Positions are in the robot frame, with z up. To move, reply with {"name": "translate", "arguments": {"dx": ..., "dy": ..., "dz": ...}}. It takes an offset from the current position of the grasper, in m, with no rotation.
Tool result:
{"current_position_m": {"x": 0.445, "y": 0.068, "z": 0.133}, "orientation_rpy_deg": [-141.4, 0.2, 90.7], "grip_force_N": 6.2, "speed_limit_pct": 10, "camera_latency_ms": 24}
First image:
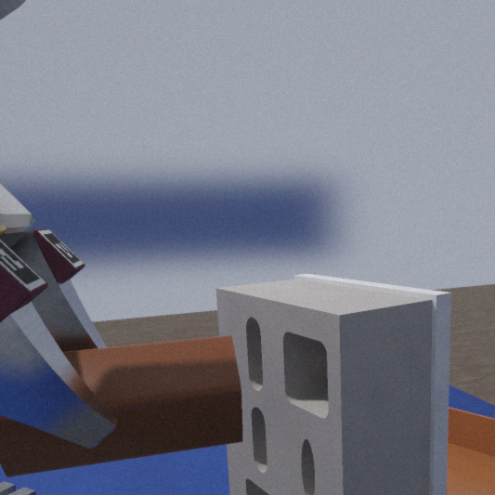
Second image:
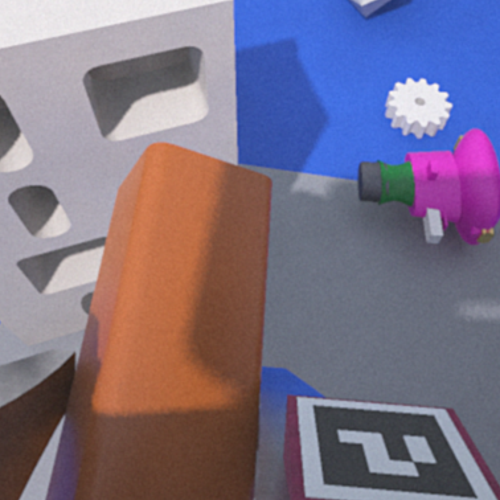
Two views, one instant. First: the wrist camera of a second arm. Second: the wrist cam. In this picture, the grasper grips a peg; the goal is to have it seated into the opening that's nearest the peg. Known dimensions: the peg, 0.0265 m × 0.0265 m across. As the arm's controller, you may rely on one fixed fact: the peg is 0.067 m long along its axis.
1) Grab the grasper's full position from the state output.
{"x": 0.445, "y": 0.068, "z": 0.133}
